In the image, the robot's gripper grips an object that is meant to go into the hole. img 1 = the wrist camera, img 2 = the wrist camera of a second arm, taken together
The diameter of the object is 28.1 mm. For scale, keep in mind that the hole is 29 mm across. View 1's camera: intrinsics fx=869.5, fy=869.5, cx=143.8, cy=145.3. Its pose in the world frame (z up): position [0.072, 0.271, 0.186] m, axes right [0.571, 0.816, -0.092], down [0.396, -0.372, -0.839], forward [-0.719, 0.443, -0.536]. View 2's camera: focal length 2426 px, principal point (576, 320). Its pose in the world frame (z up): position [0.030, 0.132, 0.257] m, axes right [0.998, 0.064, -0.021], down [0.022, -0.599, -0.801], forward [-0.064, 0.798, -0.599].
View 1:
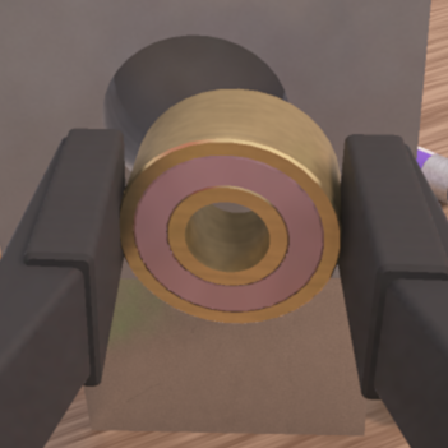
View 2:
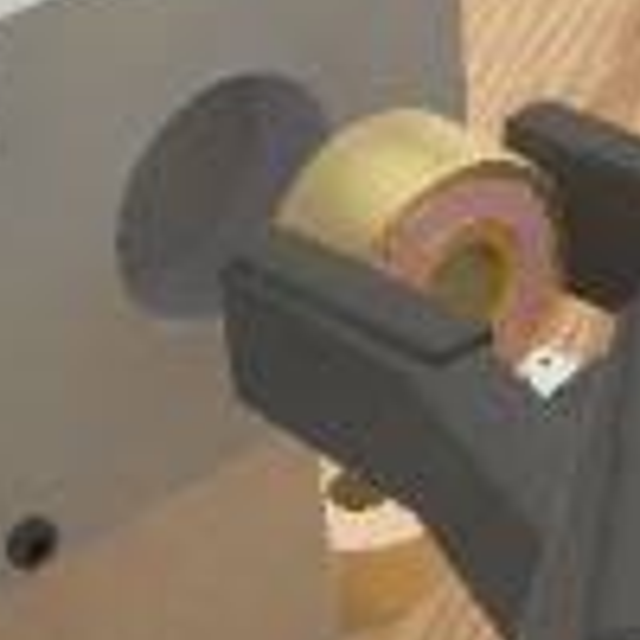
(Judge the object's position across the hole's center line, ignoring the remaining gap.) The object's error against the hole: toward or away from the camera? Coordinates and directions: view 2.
Away
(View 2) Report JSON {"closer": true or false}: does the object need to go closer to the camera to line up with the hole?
{"closer": true}
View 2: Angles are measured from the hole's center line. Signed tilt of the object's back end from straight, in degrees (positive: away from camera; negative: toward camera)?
-5.3°
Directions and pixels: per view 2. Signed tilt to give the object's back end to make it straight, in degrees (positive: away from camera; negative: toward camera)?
+5.3°
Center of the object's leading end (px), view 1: (236, 180)
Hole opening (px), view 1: (195, 120)
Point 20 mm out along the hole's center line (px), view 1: (187, 196)
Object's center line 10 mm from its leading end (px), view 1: (229, 221)
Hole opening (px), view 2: (230, 204)
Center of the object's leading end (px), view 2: (379, 240)
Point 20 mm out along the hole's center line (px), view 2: (357, 280)
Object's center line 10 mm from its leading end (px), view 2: (440, 277)
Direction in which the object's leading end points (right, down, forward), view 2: [-0.66, -0.39, 0.64]
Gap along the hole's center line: 16 mm
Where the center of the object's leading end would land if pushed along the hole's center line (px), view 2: (278, 181)
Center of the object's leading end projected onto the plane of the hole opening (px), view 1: (237, 120)
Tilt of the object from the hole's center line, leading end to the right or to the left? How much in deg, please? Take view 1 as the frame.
Right, 4.2 degrees
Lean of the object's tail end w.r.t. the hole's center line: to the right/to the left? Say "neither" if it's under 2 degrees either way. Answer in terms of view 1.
Left
